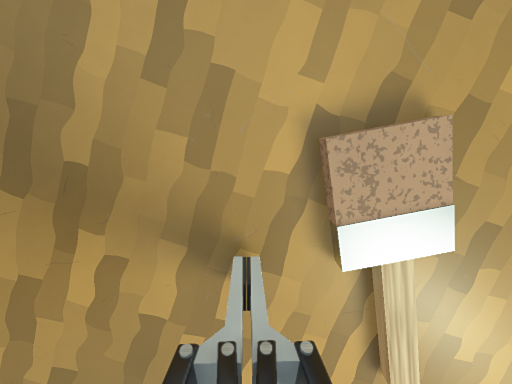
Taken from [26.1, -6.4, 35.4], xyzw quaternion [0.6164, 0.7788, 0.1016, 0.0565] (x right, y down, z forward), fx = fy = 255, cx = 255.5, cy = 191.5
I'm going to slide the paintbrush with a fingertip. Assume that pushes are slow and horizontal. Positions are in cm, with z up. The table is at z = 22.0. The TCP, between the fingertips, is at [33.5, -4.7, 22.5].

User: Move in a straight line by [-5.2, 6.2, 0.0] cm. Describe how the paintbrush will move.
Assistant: It slides, and turns clockwise by about 20° (seen from above).
